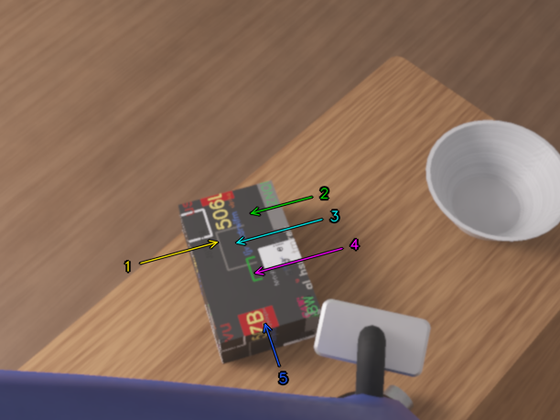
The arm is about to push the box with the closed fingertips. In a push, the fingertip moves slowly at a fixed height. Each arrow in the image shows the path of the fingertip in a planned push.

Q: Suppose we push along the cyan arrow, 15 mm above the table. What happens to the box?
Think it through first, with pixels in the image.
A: The push goes from (322, 219) to (236, 242).
In the image, it goes mostly left.
The center of mass is at (247, 269). Projected to the push's height, it's at (248, 273).
The push's line passes above the center of mass.
Pushing left, above the center of mass, turns it counterclockwise.
Answer: It slides, and turns counterclockwise by about 35° (seen from above).
